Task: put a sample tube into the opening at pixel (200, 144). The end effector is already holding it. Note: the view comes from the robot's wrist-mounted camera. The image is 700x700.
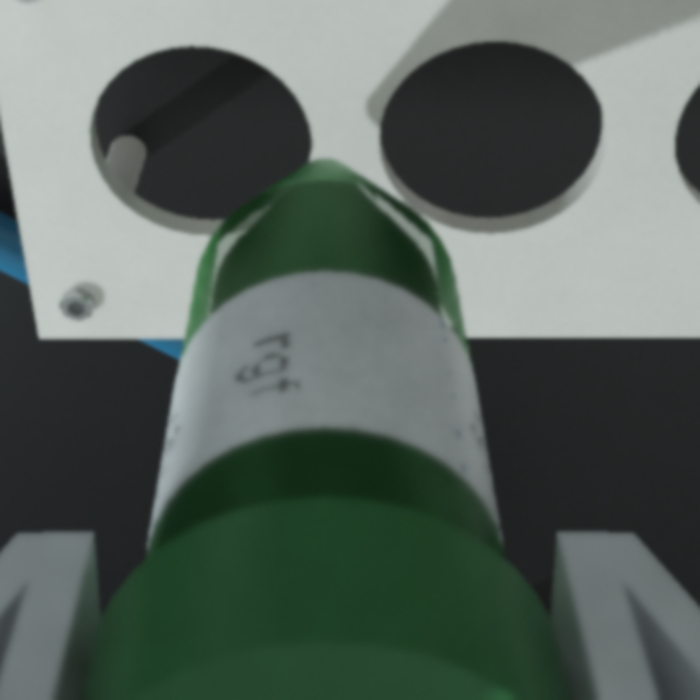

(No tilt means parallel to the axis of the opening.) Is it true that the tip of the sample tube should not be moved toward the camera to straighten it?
No
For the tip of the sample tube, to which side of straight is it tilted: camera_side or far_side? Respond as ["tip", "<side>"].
["tip", "far_side"]
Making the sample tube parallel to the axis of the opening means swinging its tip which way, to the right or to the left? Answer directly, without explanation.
right
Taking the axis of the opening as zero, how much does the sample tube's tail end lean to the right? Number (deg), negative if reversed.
2
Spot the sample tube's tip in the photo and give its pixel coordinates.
(325, 182)
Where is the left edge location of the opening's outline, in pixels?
(89, 126)
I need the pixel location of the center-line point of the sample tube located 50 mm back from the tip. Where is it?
(325, 522)
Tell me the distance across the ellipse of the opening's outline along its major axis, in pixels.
224 px
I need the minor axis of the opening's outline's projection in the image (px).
187 px
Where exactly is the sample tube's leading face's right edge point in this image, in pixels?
(353, 186)
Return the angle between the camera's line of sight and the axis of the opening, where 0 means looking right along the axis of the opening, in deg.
34 degrees
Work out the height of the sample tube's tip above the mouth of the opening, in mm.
6 mm
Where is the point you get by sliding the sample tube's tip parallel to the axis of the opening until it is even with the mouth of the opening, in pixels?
(327, 152)
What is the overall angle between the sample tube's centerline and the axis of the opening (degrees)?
6 degrees
